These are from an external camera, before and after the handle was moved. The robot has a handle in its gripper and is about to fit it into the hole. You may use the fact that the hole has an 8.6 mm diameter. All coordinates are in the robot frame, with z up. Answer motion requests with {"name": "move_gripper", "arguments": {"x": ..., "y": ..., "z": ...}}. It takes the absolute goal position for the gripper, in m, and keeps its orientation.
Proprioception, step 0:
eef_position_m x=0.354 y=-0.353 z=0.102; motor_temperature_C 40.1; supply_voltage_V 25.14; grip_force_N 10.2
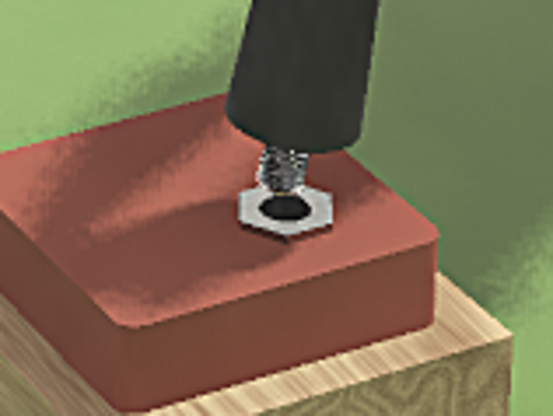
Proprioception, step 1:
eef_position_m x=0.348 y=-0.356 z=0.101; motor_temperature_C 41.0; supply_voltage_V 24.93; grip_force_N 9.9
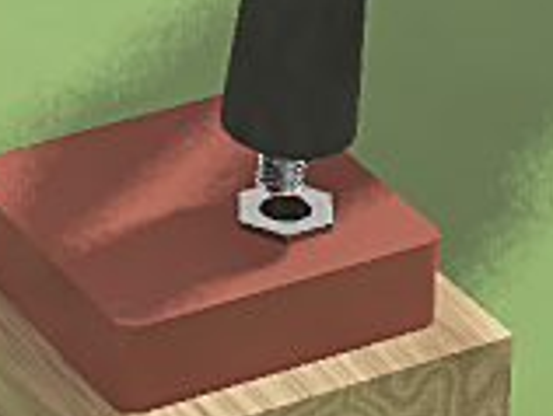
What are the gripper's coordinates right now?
x=0.348 y=-0.356 z=0.101

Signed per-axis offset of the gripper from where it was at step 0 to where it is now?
x=-0.006 y=-0.003 z=-0.001

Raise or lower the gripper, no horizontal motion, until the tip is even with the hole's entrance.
{"name": "move_gripper", "arguments": {"x": 0.348, "y": -0.356, "z": 0.095}}
